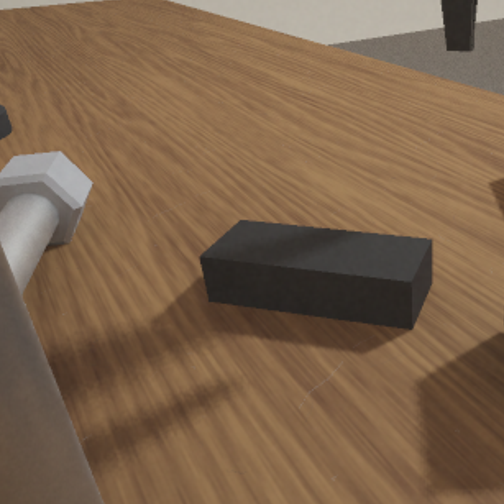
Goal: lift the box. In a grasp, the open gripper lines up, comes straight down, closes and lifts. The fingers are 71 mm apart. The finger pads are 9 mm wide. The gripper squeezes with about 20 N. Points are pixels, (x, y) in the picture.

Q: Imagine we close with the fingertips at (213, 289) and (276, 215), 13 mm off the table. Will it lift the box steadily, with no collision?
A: Yes.
